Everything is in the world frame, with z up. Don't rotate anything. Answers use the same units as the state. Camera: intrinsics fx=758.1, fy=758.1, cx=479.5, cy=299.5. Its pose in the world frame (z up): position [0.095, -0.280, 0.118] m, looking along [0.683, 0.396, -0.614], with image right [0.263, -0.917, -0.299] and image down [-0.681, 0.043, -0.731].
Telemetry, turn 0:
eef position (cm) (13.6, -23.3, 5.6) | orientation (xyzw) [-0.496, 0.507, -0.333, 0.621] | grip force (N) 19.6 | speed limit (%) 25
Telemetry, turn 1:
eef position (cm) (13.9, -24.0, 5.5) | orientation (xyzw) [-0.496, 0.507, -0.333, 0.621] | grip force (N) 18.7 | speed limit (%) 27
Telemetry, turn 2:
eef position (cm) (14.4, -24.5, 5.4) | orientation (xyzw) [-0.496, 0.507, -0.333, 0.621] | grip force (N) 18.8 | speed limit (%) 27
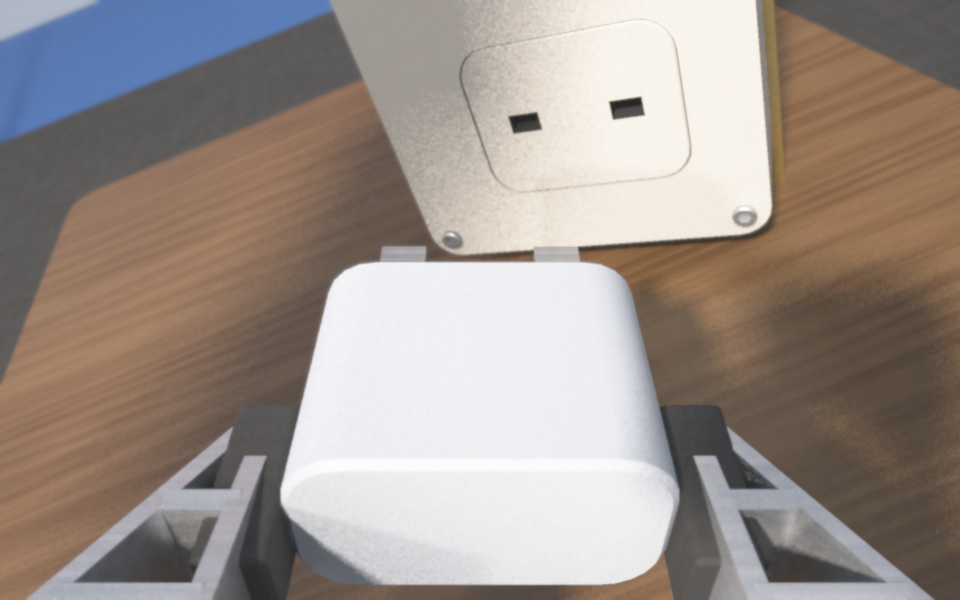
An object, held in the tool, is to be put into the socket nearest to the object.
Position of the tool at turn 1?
(13.9, -24.0, 5.5)

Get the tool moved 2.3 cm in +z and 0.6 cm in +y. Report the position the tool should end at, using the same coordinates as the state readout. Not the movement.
(14.4, -23.9, 7.7)
